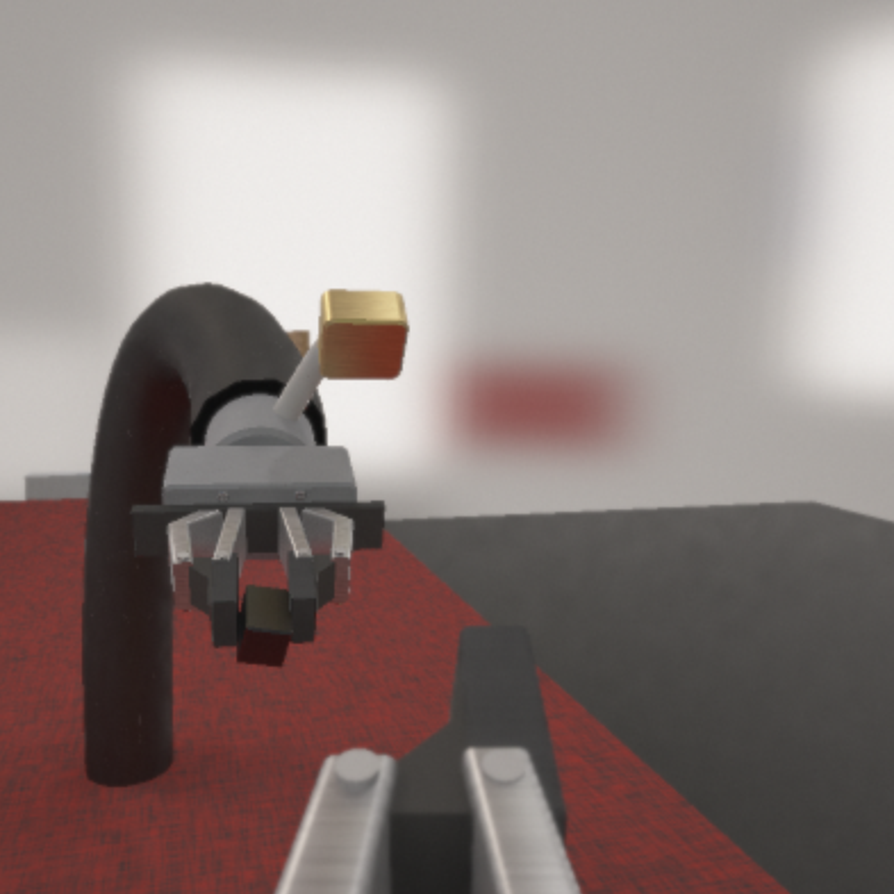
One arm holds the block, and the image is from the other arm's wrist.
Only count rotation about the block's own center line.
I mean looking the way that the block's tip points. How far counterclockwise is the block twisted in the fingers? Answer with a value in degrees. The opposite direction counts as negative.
13
